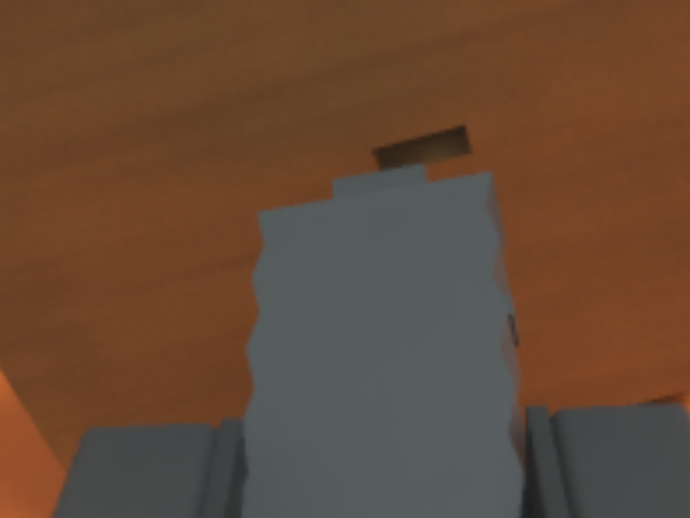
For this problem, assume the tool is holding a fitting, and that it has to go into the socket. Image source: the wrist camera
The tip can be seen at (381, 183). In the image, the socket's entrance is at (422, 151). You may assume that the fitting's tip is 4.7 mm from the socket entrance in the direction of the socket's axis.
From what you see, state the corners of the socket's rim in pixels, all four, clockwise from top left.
(371, 149), (464, 124), (472, 153), (380, 177)
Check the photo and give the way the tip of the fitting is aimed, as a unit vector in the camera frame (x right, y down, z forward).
[-0.01, -0.69, 0.73]
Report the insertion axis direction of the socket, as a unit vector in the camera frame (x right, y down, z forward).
[-0.09, -0.67, 0.74]
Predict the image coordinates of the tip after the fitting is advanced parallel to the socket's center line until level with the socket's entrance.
(377, 154)
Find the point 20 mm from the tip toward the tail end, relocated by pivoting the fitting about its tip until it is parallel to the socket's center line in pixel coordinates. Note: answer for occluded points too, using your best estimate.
(401, 322)
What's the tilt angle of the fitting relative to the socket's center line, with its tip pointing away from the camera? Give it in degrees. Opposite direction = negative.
-1
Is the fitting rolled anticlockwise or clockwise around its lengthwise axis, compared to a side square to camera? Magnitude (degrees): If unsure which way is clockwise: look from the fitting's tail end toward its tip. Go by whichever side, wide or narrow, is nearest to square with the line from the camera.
Anticlockwise, 11°
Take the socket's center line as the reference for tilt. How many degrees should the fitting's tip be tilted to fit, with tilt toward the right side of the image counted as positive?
-4°
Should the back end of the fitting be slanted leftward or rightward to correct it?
It should be slanted rightward.
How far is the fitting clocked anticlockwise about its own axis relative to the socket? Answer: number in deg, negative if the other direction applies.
-3
